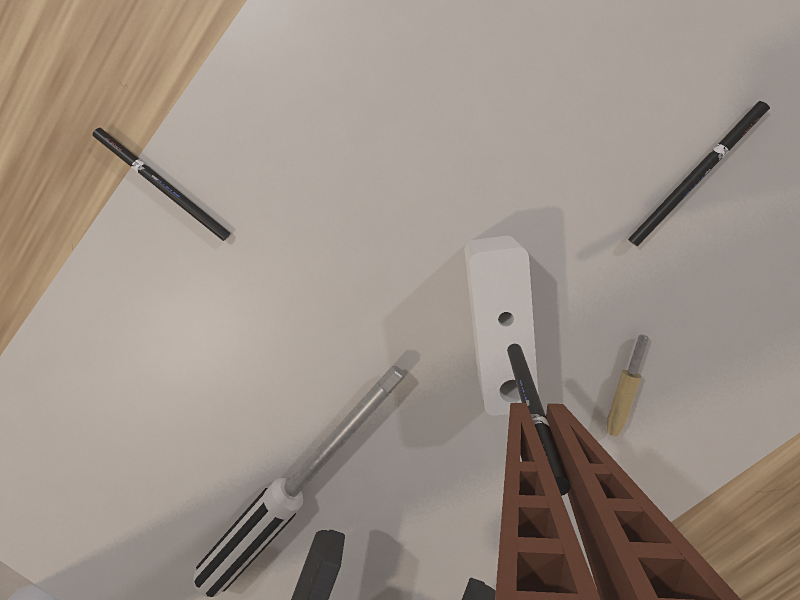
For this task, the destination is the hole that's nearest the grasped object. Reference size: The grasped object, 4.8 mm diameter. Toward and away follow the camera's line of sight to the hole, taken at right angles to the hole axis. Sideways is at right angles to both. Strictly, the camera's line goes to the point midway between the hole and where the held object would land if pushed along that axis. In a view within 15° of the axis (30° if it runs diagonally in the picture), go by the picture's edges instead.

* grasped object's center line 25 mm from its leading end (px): (526, 387)
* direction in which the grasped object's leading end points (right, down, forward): [0.10, -0.32, 0.94]

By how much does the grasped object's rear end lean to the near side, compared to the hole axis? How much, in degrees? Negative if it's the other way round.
-1

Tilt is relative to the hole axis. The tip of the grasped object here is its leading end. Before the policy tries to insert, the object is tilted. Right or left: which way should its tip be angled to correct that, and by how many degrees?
Left, 2 degrees

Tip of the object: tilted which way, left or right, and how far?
2° to the right
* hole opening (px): (506, 319)
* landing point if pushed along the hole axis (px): (503, 325)
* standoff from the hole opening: 24 mm
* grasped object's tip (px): (514, 350)
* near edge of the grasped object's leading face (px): (511, 344)
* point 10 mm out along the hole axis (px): (510, 328)

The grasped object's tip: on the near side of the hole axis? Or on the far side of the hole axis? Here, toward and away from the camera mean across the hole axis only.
far side

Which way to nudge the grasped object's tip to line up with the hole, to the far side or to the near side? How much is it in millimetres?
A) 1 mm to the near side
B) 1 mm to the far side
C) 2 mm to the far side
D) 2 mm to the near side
D
